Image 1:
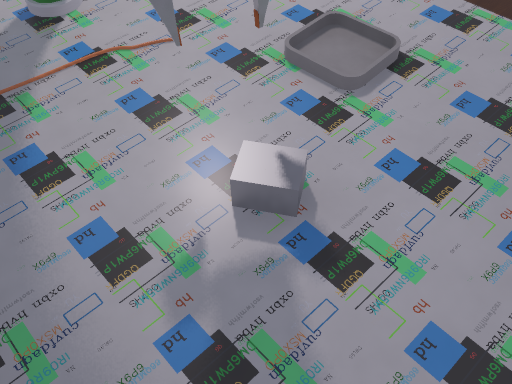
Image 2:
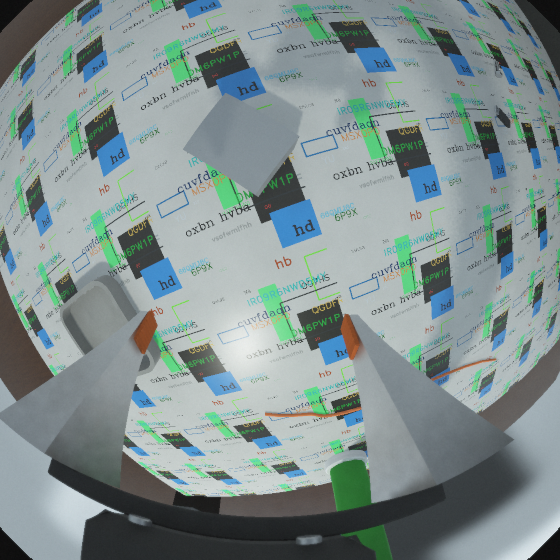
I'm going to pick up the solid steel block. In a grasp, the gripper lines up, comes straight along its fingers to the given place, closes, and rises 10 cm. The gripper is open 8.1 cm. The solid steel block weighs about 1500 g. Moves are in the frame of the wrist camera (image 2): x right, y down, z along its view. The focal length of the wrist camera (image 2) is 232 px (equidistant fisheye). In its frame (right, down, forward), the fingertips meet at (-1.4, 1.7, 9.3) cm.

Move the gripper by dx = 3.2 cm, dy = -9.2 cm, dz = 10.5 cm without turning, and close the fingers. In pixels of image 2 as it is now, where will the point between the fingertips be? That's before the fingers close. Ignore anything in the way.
(299, 195)

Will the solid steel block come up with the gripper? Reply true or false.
false

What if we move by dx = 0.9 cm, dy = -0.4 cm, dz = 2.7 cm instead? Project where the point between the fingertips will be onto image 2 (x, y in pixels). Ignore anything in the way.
(269, 305)

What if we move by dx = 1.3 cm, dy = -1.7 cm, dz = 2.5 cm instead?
(277, 280)

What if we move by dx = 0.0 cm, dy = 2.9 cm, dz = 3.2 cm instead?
(254, 361)

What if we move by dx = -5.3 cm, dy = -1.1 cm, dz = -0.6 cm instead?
(127, 293)
